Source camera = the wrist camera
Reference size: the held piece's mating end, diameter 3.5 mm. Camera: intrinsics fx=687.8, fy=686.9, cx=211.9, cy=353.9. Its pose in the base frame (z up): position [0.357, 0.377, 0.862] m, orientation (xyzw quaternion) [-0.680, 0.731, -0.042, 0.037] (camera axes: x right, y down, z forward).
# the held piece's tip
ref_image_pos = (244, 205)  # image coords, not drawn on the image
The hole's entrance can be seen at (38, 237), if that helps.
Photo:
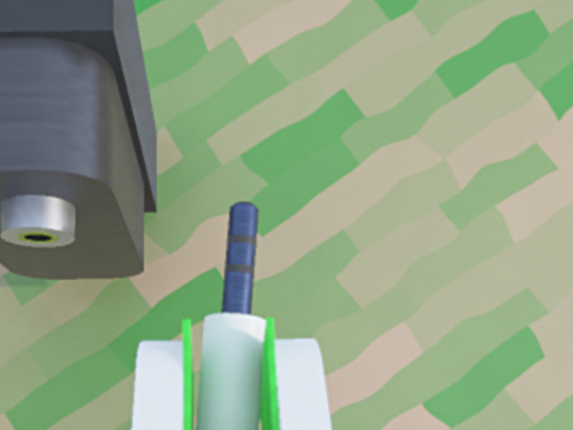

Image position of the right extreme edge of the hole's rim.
(51, 237)
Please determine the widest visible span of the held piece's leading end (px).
21
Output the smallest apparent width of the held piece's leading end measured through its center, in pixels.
8
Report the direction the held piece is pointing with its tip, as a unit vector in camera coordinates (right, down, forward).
[0.08, -0.98, 0.16]
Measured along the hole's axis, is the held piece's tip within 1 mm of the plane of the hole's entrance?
yes
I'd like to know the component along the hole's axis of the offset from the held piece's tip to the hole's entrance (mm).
0
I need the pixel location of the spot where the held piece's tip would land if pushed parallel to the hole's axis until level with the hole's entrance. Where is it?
(244, 202)
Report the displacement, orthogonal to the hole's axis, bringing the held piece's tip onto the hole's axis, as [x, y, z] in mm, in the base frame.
[1.6, 27.6, -13.1]
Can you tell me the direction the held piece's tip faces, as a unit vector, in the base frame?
[0.99, -0.15, -0.05]
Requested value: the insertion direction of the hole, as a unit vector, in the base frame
[1.00, -0.06, 0.00]
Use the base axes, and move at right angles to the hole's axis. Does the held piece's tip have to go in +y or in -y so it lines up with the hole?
+y
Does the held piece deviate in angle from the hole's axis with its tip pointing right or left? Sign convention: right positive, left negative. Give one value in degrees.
6
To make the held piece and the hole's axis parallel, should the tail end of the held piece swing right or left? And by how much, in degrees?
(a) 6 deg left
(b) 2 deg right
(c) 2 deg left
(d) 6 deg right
d
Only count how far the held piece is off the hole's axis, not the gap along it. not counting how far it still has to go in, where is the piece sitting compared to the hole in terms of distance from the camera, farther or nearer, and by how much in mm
nearer, 16 mm
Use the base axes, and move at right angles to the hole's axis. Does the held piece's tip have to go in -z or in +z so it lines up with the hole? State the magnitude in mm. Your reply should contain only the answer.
13 mm -z
